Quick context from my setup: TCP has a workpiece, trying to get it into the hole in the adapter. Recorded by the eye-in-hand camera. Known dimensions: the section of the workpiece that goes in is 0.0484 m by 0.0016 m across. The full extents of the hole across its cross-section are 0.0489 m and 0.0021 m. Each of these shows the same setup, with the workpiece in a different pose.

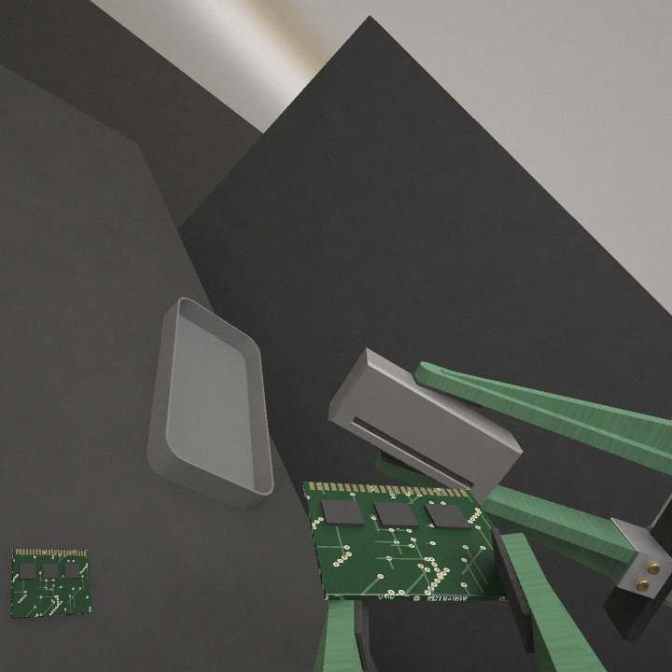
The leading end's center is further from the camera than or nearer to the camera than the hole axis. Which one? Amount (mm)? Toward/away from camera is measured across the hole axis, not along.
9.6 mm nearer

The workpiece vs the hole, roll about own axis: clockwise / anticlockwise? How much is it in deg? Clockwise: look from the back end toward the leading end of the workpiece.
22.1° anticlockwise

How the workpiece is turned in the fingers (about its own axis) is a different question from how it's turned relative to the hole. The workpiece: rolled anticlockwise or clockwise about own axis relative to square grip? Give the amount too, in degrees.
19.3° clockwise

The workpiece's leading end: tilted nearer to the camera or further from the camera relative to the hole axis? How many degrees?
3.3° nearer

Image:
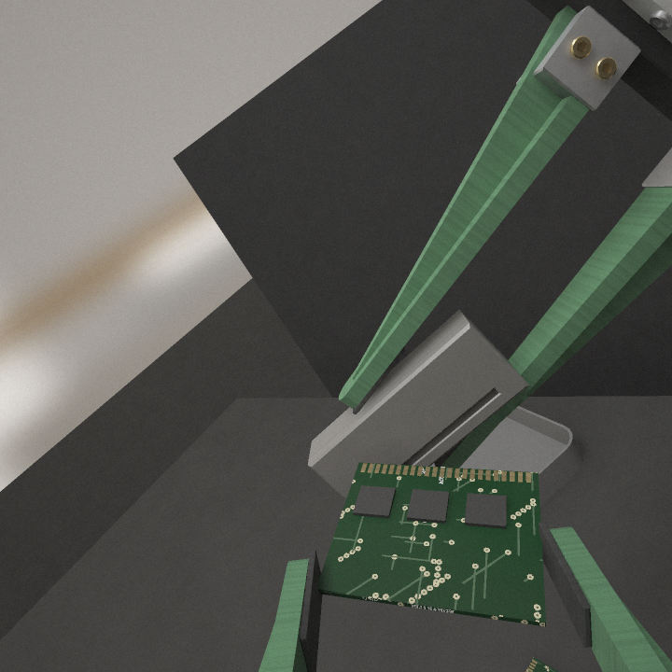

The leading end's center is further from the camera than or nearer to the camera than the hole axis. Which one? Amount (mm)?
2.3 mm further

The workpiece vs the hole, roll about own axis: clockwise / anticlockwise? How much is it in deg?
36.1° clockwise

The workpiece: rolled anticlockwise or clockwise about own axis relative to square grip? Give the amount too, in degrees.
0.4° anticlockwise

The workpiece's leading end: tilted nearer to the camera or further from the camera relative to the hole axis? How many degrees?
9.5° nearer

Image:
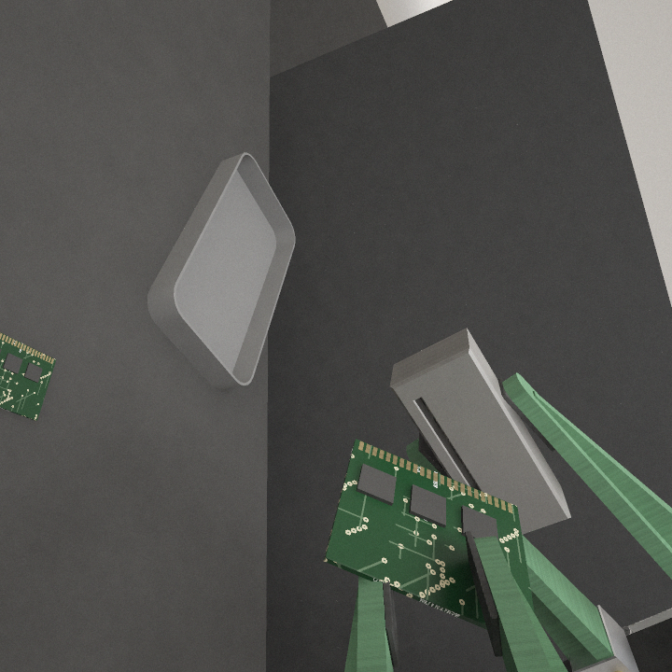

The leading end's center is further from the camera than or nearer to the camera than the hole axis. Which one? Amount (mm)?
4.6 mm nearer

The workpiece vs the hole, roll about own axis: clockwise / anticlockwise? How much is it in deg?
36.0° anticlockwise

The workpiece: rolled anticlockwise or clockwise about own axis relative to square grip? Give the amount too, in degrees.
30.5° clockwise

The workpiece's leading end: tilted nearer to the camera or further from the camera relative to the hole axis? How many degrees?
3.7° nearer

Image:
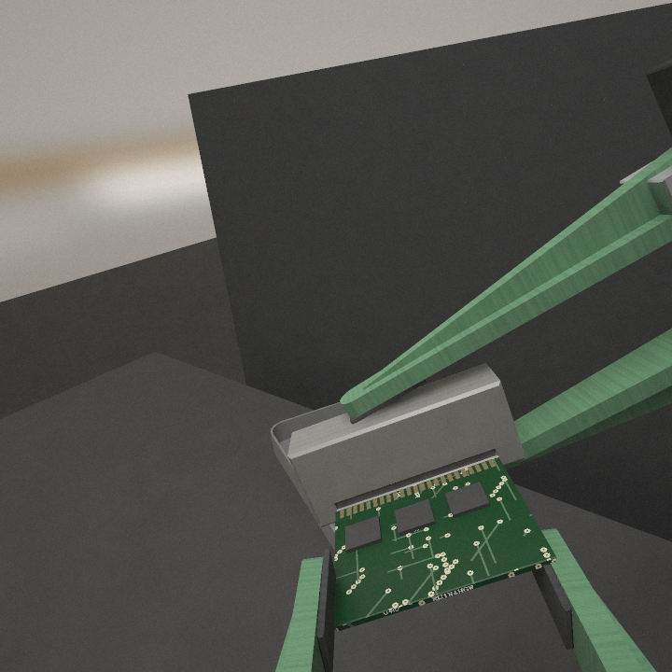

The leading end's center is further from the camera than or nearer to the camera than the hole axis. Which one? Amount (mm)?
0.1 mm nearer

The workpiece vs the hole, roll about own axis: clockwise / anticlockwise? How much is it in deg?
0.0°

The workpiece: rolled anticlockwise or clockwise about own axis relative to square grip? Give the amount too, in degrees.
11.5° anticlockwise

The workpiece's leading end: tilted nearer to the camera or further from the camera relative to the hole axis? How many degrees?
0.1° nearer

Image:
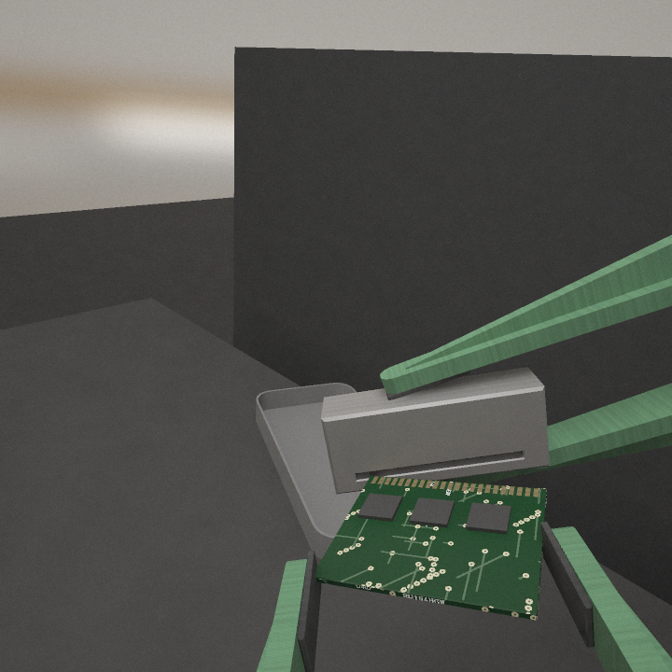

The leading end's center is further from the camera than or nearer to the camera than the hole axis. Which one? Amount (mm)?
1.0 mm further

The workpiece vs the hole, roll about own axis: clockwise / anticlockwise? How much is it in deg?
0.0°

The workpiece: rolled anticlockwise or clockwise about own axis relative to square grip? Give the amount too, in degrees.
0.1° anticlockwise

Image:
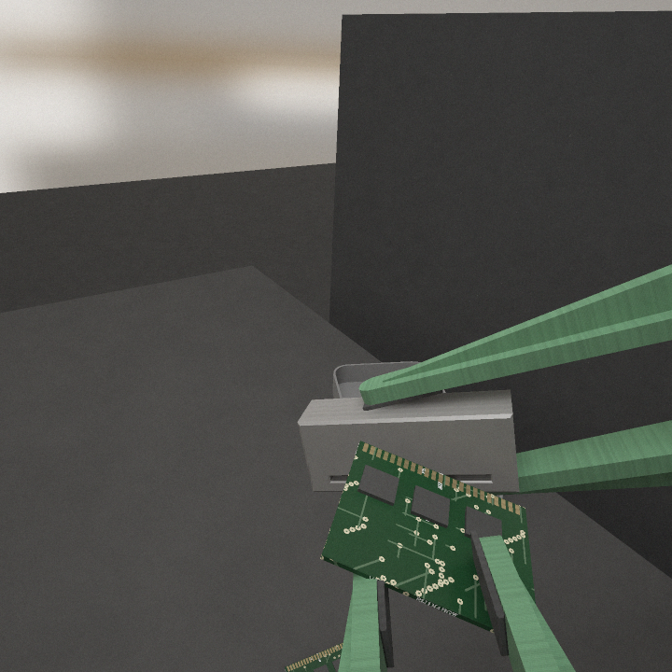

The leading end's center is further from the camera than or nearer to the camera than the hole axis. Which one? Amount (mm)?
9.5 mm nearer

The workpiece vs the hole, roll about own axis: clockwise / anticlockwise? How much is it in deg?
28.9° clockwise

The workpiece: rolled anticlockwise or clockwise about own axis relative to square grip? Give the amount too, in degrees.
27.7° clockwise

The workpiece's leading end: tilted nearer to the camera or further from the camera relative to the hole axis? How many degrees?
4.3° nearer

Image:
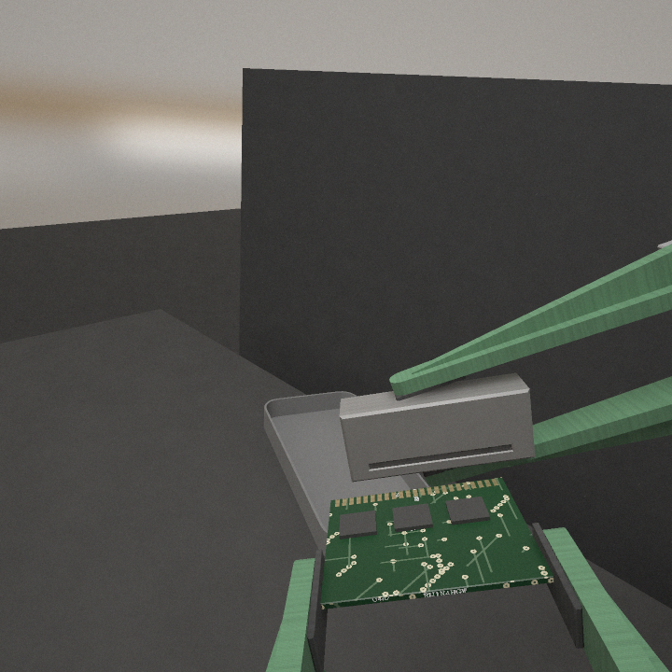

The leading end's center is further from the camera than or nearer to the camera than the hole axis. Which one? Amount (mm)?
9.3 mm nearer

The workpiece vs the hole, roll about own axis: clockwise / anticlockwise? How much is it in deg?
0.0°

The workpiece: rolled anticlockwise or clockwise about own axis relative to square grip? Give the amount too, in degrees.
0.0°

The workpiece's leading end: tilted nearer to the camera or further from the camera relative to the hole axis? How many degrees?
2.6° further

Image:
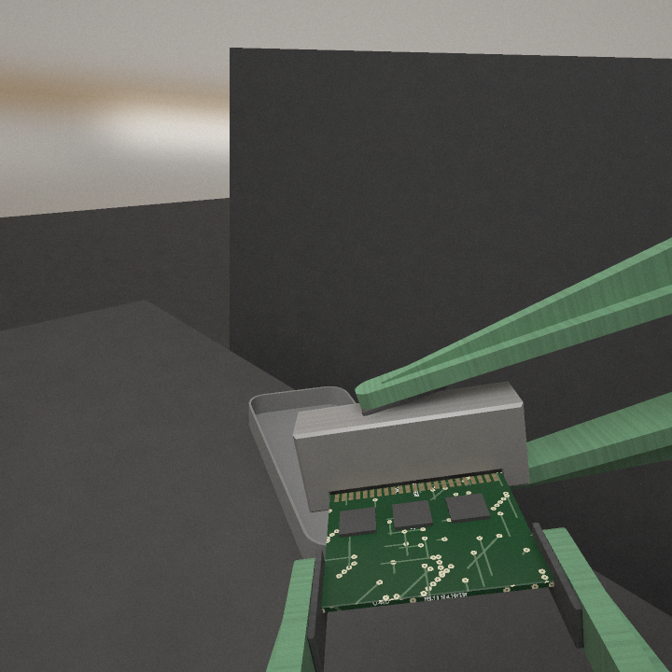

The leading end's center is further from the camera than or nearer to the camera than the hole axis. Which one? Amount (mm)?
0.0 mm

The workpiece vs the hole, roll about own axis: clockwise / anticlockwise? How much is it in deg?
0.0°

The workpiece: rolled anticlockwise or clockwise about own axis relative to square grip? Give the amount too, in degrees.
0.0°

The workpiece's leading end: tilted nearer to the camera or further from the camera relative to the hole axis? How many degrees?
0.0°
